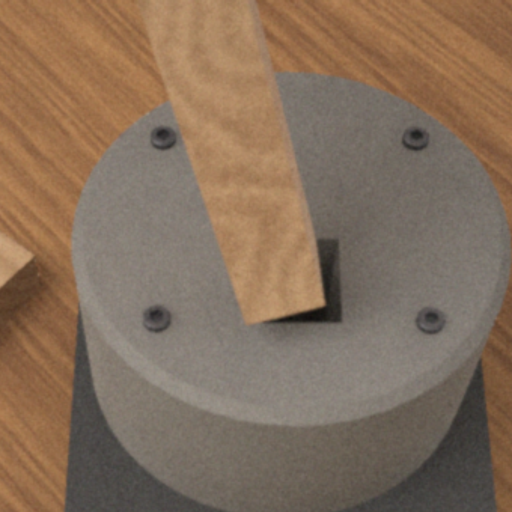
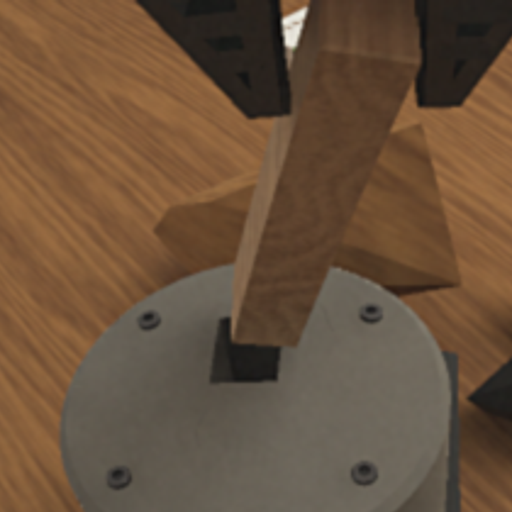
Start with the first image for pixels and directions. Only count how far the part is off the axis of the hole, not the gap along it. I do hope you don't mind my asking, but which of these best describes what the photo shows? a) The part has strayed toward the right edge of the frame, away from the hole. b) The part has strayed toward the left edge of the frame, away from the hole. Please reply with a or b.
b

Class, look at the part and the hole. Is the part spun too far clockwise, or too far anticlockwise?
anticlockwise

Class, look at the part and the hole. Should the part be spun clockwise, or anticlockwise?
clockwise

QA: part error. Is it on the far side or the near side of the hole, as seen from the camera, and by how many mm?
Near side, 5 mm

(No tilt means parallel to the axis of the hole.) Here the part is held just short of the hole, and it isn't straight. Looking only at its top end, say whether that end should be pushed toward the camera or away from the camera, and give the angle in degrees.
Toward the camera, 11°

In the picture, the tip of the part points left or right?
right

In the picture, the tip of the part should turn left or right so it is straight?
left

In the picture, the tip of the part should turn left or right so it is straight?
left
